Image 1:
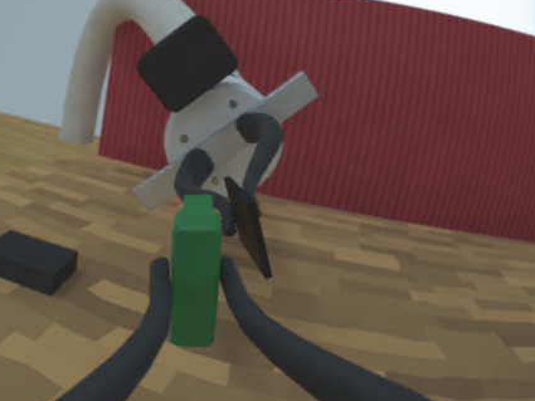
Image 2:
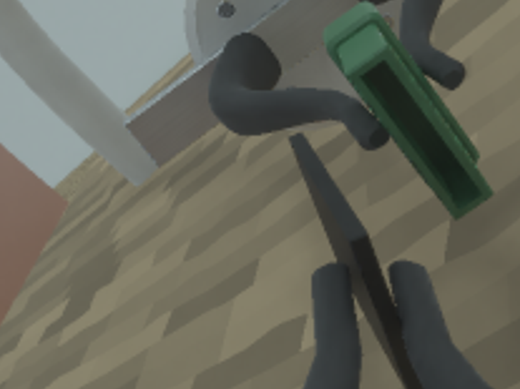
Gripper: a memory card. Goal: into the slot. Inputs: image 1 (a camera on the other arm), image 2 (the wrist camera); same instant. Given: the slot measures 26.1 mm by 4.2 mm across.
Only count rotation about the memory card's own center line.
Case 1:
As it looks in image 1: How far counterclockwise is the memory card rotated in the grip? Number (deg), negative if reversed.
-20
